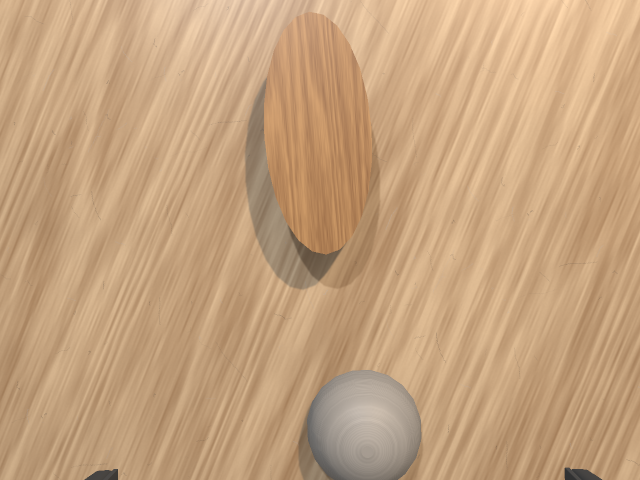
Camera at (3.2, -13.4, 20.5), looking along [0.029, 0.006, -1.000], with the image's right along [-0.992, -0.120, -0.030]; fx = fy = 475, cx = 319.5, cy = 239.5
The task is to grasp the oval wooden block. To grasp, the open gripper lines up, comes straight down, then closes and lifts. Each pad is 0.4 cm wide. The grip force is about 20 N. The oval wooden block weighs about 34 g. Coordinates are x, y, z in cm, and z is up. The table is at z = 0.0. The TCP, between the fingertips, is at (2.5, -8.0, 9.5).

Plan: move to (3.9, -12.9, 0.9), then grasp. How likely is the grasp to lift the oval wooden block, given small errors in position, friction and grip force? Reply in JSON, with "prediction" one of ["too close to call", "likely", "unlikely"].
{"prediction": "unlikely"}
